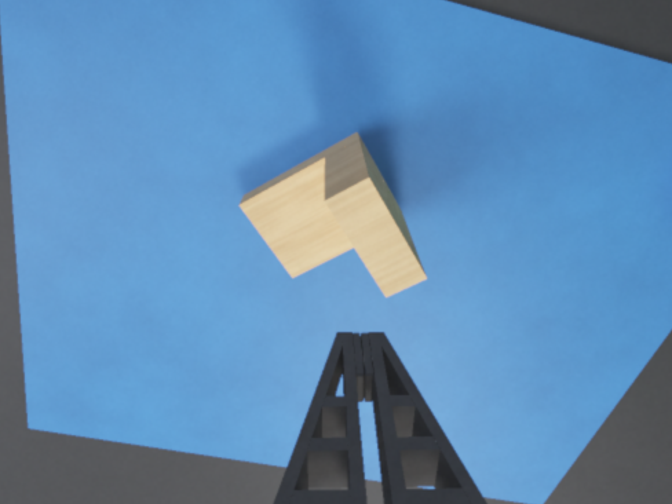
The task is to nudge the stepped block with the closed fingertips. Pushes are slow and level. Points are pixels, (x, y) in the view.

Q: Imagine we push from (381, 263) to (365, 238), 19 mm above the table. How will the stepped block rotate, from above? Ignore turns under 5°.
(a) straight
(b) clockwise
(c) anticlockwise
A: a

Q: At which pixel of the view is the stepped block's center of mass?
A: (346, 210)
